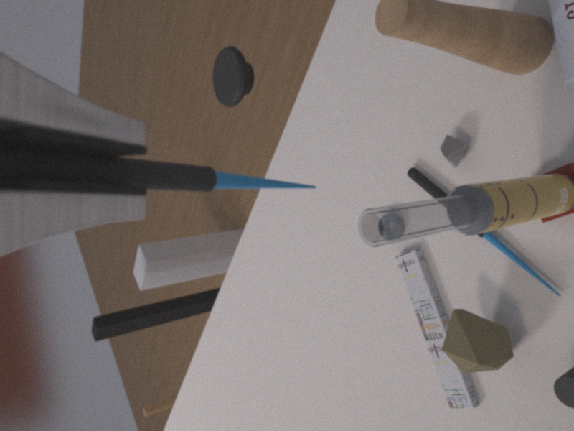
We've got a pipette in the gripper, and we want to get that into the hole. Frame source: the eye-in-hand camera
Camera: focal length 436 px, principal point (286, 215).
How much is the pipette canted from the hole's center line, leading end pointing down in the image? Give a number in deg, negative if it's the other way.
5

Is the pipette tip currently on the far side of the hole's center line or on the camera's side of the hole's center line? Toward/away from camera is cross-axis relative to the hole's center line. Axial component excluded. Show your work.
Leading end at (314, 187), hole at (372, 227)
Gap along the axis ≈ 1.4 mm
Pushed straight in, it lands at (317, 187)
Its miss has a component of 48.5 px away from the camera
Scale that way ≈ 1.93 px/mm
Offset = 48.5 / 1.93 = 25.1 mm
Answer: Far side

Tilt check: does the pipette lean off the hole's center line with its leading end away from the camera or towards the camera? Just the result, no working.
Away

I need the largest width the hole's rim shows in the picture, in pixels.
30

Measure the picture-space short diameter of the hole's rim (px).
22

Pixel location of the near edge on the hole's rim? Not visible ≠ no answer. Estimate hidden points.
(383, 226)

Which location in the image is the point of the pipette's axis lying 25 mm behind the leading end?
(271, 184)

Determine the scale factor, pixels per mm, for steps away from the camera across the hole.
2.2

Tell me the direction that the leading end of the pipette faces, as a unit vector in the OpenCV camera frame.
[0.64, -0.01, 0.77]

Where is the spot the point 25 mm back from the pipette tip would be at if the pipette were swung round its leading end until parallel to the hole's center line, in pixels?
(259, 192)

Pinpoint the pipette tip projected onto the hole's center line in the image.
(369, 228)
